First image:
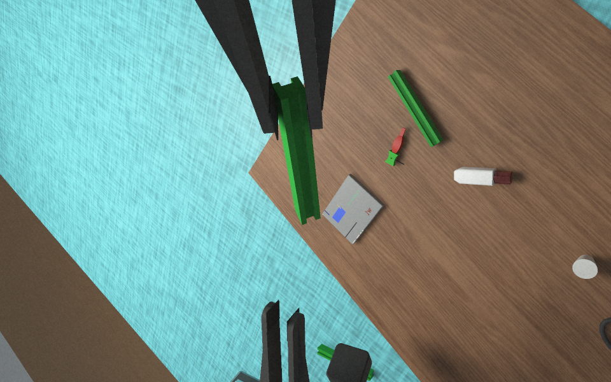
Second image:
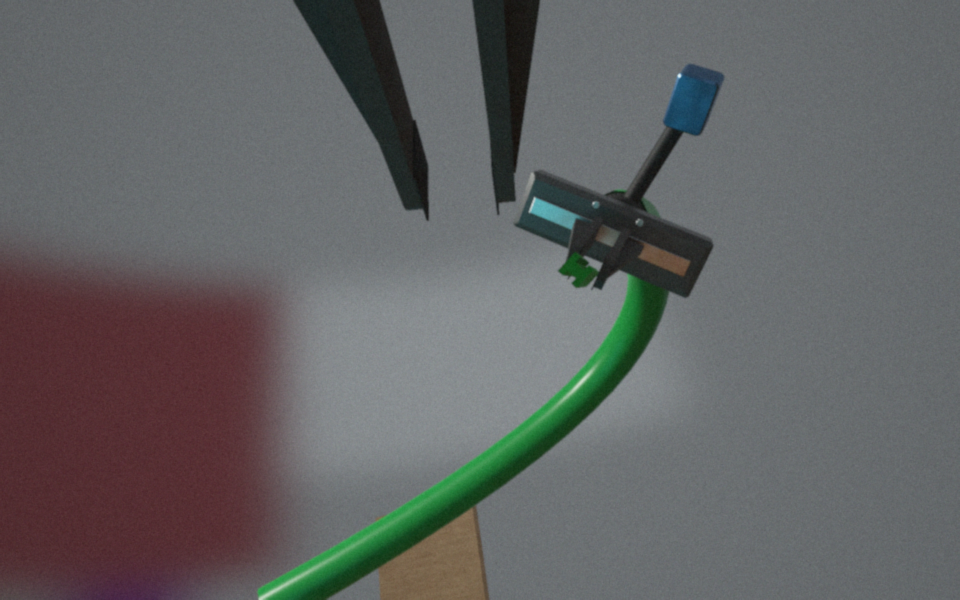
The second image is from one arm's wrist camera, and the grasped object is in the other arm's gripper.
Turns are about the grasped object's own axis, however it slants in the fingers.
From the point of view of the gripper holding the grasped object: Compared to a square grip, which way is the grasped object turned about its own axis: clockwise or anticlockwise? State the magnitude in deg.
Anticlockwise, 20°
